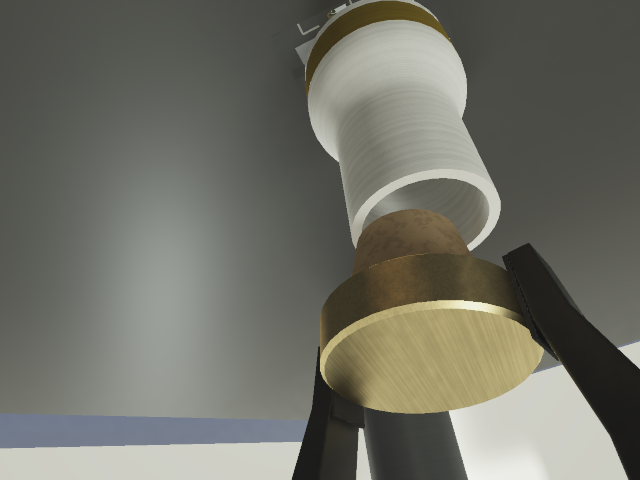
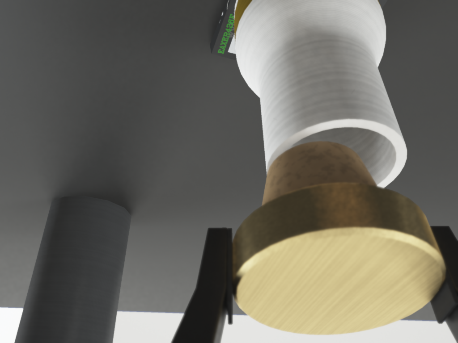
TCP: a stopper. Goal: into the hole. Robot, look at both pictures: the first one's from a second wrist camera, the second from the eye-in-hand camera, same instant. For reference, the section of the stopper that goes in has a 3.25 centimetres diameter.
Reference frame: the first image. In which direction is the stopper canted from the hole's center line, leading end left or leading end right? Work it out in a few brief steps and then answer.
Leading end at (407, 246)
30 mm back along its center line: (425, 348)
If it were straight, that would be at (435, 352)
The difference has a component of 8.2 px left
At about 4.69 px/mm, that's 8.2 / 4.69 = 1.7 mm
Its rear end leans asin(1.7 / 30) = 3° that way, so its leading end points right
=> Right

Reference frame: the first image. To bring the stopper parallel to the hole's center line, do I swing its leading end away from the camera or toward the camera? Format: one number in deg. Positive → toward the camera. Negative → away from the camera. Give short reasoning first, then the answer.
If it were straight, the stopper would be seen about 53° from end-on
It's seen about 48° from end-on
Its rear end leans 53 - 48 = 5° toward the camera, so its leading end points away from the camera
=> 5

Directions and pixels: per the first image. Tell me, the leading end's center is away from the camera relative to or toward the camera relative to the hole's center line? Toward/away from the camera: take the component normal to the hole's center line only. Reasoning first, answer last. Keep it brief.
The first image: leading end at (407, 246), hole at (424, 225)
The second image: leading end at (314, 176), hole at (335, 167)
Let g be the gap along the axis, d the offset away from the first image's camera, and s the offset to the right in the first image
s ≈ -5.8 mm
In the first image it looks 3.8 mm out along the axis: 0.77 g + 0.63 d + 0.02 s = 3.8
In the second image it looks -5.9 mm across the axis (right is positive): -0.66 d + 0.75 s = -5.9
Solving: g = 3.2 mm, d = 2.3 mm
=> Away
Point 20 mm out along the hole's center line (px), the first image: (444, 290)
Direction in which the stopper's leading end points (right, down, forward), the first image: [0.00, -0.72, 0.70]
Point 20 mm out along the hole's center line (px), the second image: (348, 230)
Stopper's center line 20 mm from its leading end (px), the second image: (325, 236)
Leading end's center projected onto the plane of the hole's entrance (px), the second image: (312, 167)
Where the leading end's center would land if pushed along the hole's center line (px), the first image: (404, 237)

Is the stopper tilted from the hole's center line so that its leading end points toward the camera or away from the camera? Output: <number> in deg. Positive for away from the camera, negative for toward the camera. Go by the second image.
6
